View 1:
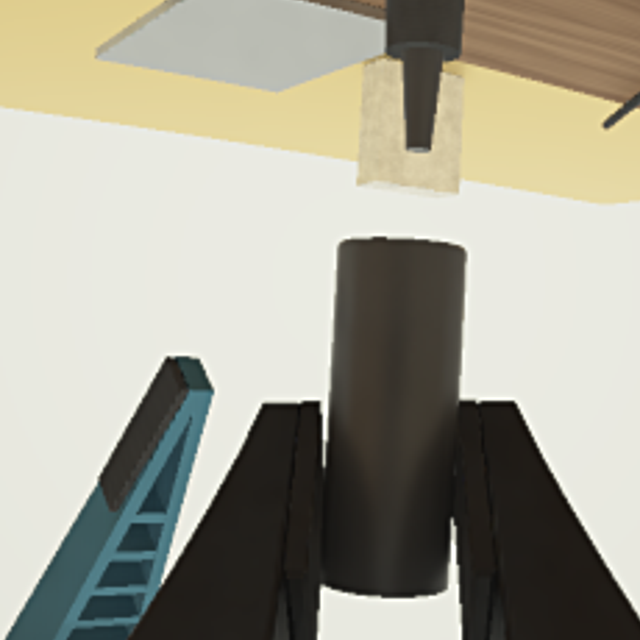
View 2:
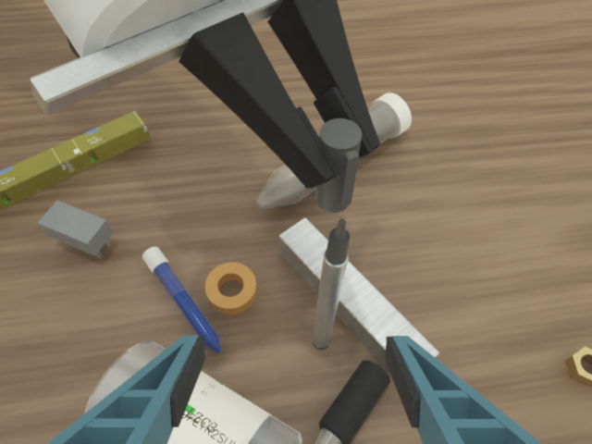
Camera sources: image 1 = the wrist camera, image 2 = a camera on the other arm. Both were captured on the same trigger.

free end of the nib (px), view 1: (418, 150)
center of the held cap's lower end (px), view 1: (402, 245)
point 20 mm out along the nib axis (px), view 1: (406, 372)
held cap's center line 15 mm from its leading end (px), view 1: (393, 421)
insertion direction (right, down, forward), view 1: [0.06, -1.00, 0.07]
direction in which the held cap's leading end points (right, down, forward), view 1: [0.06, -0.99, 0.09]
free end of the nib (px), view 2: (342, 221)
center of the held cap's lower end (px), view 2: (333, 198)
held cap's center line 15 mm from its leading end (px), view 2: (336, 167)
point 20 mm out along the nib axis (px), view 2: (348, 184)
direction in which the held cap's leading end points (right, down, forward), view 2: [-0.01, 0.55, 0.83]
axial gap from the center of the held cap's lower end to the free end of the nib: 0.0092 m
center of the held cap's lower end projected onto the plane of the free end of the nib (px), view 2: (330, 215)
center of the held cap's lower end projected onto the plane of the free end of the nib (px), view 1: (408, 140)
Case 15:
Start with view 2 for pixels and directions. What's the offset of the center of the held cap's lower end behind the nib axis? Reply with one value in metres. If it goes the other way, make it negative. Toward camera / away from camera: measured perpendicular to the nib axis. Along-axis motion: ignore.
0.0018
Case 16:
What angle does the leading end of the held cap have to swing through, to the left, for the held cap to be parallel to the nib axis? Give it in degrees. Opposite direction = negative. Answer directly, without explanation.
0.8
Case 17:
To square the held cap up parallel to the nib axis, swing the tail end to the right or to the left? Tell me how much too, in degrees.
0.8° right
